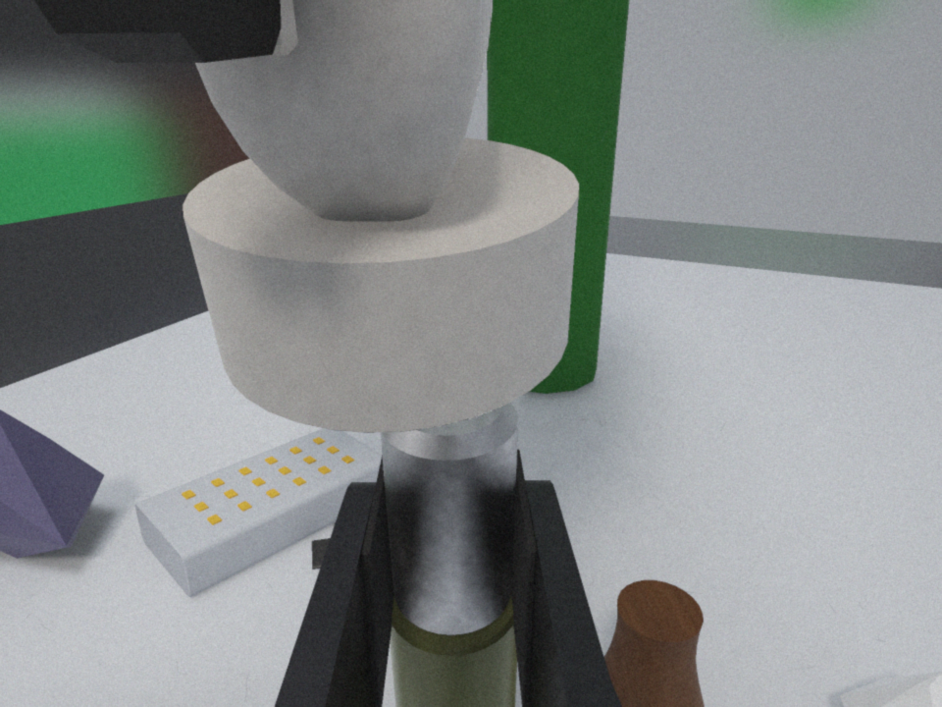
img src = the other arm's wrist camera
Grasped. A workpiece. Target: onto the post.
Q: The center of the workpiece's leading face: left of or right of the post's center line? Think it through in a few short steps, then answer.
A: Leading end at [398, 327], post at [448, 404]
Gap along the axis ≈ 20.9 mm
Pushed straight on, it lands at [411, 530]
Its miss has a component of 41.4 px left
Scale that way ≈ 9.26 px/mm
Offset = 41.4 / 9.26 = 4.5 mm
=> Left
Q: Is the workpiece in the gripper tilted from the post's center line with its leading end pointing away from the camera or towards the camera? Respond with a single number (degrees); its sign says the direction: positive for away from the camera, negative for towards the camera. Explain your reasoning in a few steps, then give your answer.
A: If it were straight, the workpiece would be seen about 64° from end-on
It's seen about 60° from end-on
Its rear end leans 64 - 60 = 4° towards the camera, so its leading end points away from the camera
=> 4
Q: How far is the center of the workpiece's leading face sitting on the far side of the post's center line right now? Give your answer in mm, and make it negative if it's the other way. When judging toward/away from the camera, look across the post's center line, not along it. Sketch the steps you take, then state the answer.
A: Leading end at [398, 327], post at [448, 404]
Gap along the axis ≈ 20.9 mm
Pushed straight on, it lands at [411, 530]
Its miss has a component of 121.9 px towards the camera
Scale that way ≈ 5.65 px/mm
Offset = 121.9 / 5.65 = 21.6 mm
=> -21.6
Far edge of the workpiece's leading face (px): [400, 259]
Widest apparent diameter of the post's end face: 107 px
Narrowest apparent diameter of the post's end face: 58 px
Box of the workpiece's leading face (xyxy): [223, 259, 567, 435]
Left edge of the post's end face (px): [395, 406]
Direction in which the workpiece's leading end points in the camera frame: [0.02, 0.84, 0.54]
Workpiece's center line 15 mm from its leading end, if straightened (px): [386, 126]
